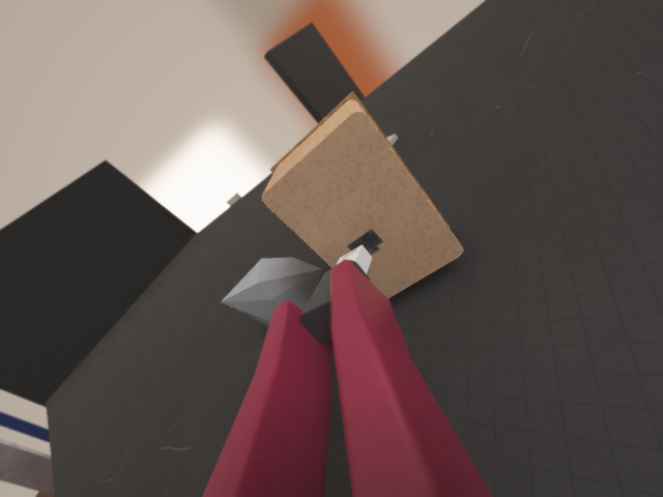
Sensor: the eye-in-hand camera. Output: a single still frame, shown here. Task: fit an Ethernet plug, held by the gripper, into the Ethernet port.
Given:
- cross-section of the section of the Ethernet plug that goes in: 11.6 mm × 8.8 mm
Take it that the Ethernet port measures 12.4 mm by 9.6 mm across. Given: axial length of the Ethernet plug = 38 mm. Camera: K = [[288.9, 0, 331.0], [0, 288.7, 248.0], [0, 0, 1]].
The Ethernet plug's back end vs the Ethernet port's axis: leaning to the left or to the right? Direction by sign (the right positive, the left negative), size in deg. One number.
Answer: -16.2

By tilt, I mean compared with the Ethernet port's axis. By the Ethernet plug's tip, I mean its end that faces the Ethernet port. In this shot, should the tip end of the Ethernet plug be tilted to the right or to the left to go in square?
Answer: It should be tilted to the left.

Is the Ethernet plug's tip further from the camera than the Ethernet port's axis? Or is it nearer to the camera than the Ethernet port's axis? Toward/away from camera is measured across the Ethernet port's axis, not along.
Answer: Nearer

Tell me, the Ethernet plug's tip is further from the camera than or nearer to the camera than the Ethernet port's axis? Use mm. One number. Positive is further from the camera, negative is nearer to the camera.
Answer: -1.5

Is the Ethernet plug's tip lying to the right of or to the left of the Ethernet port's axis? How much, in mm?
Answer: Left, 4.6 mm

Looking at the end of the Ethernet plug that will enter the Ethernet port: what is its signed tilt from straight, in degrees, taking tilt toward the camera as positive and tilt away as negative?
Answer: -5.9°

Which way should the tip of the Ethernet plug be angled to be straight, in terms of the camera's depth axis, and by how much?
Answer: Toward the camera, 5.9°
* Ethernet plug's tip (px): (355,257)
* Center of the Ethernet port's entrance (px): (364,243)
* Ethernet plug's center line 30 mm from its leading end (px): (334,305)
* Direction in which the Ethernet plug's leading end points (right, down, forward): [0.29, -0.47, 0.83]
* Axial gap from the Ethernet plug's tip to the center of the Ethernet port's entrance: 11.2 mm
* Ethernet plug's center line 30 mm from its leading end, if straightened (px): (362,311)
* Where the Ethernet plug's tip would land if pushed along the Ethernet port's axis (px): (353,242)
